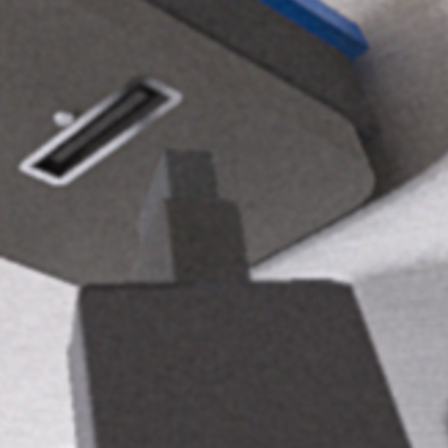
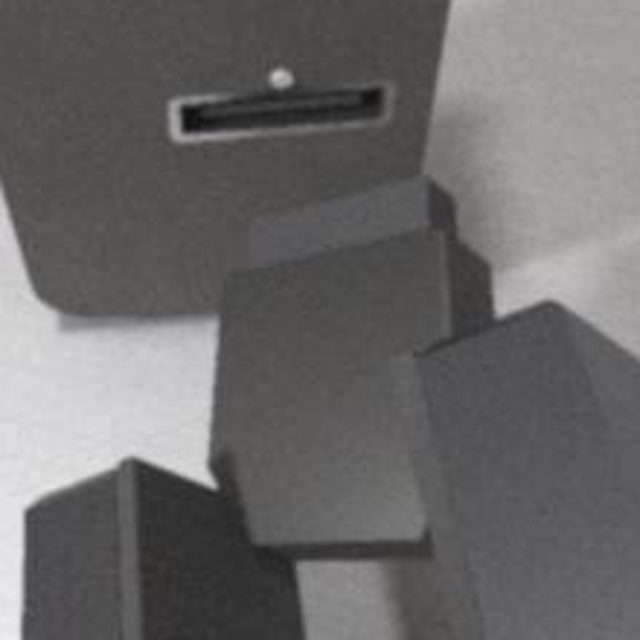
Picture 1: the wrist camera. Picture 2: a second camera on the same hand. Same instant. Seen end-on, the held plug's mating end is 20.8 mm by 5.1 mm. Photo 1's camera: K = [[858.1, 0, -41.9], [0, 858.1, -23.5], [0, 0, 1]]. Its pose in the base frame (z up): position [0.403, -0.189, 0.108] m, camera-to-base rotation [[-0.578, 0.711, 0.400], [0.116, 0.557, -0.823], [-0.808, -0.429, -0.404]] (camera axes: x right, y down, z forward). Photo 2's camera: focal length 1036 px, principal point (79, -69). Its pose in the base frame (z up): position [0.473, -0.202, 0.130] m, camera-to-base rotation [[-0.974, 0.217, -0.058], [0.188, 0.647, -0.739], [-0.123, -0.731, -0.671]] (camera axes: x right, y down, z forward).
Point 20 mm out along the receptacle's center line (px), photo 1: (121, 281)
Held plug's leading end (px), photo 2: (347, 208)
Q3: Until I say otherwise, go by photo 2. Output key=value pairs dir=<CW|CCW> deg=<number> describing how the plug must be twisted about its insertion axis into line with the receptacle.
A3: dir=CW deg=38
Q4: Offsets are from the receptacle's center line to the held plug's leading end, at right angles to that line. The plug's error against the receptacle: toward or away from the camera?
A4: Away
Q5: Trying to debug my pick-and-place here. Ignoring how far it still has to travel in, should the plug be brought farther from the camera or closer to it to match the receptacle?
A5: Closer
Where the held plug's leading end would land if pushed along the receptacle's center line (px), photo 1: (158, 127)
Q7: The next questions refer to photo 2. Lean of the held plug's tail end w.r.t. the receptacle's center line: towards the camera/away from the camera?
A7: Away
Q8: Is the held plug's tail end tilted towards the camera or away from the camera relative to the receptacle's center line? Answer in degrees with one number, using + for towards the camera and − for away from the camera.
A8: -3
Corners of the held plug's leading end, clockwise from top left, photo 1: (164, 147), (212, 148), (178, 218), (138, 217)
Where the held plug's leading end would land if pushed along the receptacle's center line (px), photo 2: (331, 138)
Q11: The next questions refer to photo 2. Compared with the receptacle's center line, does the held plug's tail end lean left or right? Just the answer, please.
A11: Left
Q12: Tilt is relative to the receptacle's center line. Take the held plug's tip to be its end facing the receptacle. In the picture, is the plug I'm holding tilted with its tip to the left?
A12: No
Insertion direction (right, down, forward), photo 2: [-0.01, -0.68, 0.74]
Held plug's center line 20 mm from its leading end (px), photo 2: (348, 415)
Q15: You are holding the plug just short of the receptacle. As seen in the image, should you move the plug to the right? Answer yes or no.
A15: No
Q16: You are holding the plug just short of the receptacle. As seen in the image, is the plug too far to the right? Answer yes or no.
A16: Yes
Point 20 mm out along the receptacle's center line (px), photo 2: (315, 290)
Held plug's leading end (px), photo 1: (171, 186)
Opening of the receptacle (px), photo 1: (97, 133)
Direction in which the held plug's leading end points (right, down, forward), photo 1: [0.04, -0.81, 0.59]
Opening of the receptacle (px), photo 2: (281, 111)
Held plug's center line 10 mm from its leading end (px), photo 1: (181, 271)
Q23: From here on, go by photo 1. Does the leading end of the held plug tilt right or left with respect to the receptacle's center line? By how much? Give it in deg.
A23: 5 degrees right
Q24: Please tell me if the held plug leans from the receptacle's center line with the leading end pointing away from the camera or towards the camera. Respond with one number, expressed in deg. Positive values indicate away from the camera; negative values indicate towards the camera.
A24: -10
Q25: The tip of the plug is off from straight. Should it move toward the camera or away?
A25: away
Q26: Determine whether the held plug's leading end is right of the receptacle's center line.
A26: Yes
